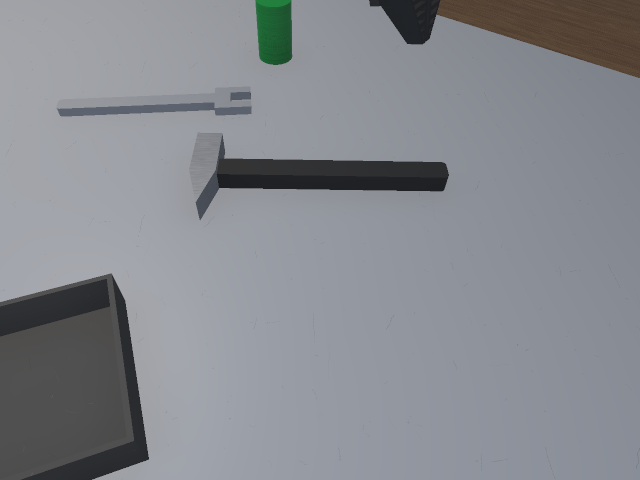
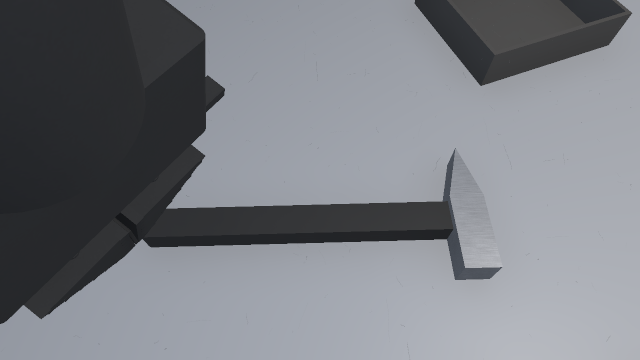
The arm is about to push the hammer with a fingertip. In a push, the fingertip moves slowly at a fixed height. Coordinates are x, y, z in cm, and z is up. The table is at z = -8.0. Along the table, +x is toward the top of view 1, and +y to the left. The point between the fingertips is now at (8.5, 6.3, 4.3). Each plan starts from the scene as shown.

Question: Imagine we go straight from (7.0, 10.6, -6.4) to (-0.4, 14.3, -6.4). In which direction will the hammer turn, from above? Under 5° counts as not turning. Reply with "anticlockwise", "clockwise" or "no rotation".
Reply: clockwise

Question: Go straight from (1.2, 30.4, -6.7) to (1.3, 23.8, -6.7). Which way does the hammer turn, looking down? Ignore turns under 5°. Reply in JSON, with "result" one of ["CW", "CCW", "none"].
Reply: {"result": "CCW"}

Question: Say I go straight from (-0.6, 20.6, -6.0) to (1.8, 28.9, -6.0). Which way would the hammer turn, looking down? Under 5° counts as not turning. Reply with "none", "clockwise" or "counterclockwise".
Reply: clockwise

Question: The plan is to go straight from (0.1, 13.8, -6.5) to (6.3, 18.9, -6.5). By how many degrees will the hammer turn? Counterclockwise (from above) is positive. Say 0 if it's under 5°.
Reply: 41

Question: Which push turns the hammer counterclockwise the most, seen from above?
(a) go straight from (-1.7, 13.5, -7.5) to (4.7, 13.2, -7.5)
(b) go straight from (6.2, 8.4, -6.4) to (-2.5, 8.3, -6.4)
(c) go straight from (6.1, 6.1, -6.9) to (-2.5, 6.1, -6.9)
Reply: (a)

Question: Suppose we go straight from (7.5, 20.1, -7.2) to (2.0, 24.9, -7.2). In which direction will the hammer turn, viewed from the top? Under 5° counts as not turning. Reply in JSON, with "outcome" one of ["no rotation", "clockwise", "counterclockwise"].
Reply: {"outcome": "clockwise"}

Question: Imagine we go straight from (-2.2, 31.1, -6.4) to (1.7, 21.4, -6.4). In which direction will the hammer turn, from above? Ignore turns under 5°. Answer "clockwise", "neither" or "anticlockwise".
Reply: anticlockwise

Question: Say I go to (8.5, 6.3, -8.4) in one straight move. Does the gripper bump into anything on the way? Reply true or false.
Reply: true
